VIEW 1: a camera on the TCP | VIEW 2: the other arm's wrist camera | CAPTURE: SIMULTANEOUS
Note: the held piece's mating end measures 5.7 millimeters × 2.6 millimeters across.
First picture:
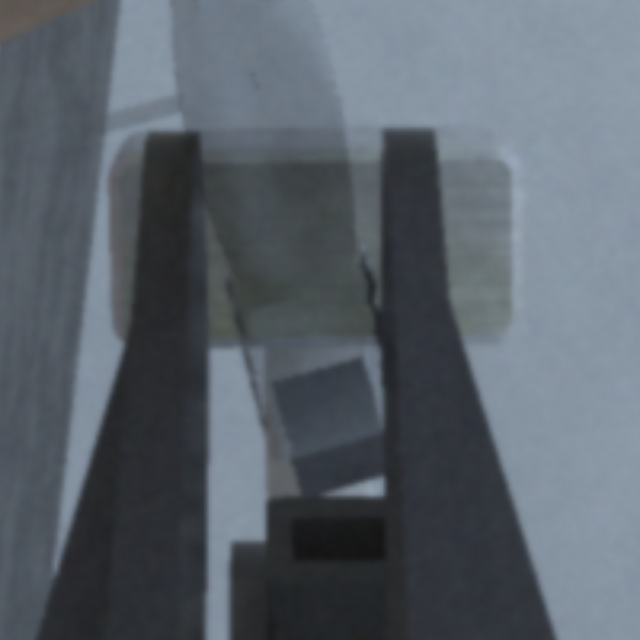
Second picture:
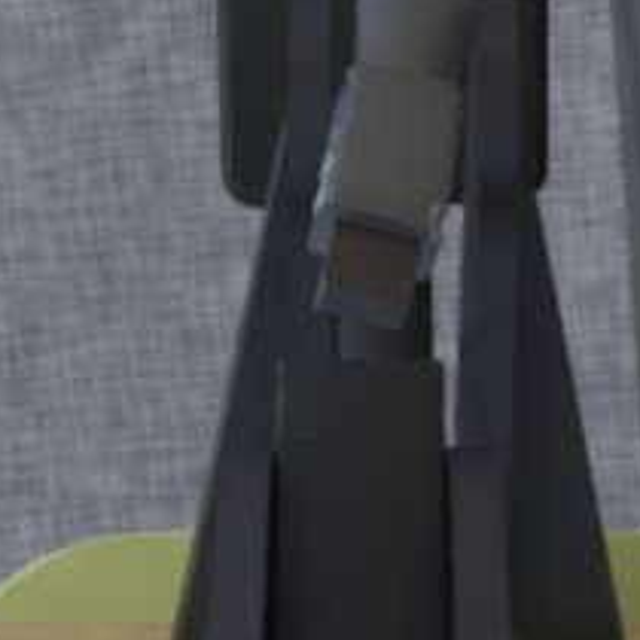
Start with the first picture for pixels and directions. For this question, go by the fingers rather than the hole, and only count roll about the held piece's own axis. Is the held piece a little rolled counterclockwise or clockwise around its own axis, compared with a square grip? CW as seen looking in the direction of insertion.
Counterclockwise
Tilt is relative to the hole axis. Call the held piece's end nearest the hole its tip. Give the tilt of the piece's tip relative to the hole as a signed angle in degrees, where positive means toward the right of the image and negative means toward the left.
+8°
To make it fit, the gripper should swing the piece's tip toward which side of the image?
Left
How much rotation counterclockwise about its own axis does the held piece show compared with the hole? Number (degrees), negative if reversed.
14
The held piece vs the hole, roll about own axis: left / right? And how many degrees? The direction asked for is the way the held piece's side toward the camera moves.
Right, 14°
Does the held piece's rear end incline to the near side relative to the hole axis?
No
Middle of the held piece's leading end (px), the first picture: (341,472)
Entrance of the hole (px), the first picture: (341,539)
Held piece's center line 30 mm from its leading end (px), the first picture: (268,140)
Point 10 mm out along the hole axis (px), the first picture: (341,451)
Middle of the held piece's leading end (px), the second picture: (362,307)
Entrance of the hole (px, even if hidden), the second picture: (361,397)
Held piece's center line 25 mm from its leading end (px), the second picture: (411,43)
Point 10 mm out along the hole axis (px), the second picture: (362,283)
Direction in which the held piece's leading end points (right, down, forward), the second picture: [-0.14, 0.78, -0.61]
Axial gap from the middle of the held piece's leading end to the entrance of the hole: 8.1 mm
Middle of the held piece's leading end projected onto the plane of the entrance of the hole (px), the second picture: (361,401)
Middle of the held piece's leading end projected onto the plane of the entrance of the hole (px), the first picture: (341,543)
